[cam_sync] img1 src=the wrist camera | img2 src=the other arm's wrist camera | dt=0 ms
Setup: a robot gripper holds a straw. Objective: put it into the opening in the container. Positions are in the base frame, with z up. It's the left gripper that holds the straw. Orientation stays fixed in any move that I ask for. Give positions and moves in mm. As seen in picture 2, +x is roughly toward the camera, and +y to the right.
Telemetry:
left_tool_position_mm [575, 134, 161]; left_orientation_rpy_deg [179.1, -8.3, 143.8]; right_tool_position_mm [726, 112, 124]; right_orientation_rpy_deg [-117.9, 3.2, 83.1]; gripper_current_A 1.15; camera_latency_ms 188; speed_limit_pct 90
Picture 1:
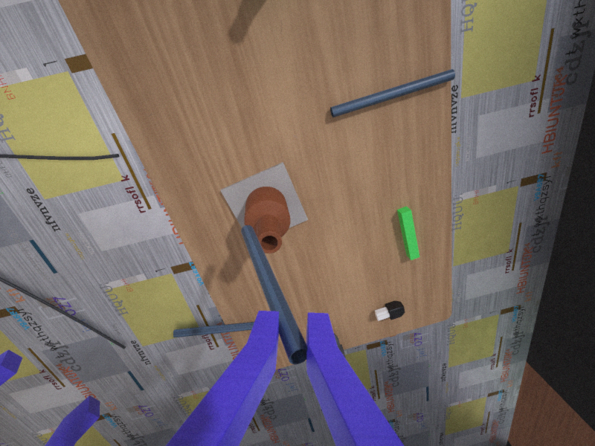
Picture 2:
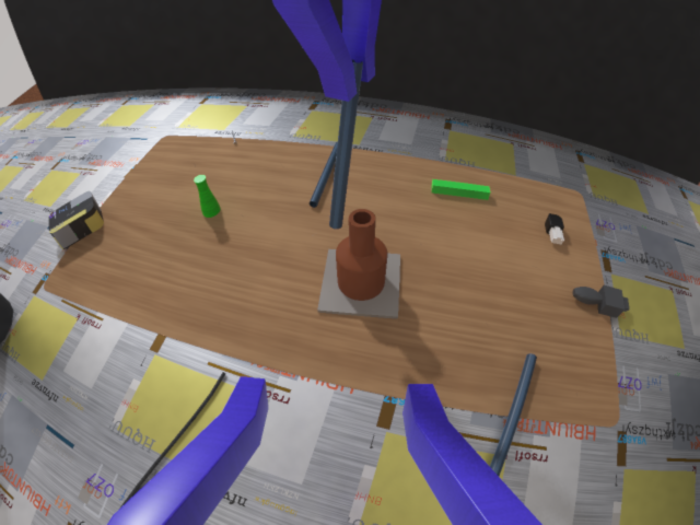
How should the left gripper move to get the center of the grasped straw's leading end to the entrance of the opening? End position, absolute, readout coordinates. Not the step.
[569, 152, 160]

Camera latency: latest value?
188 ms
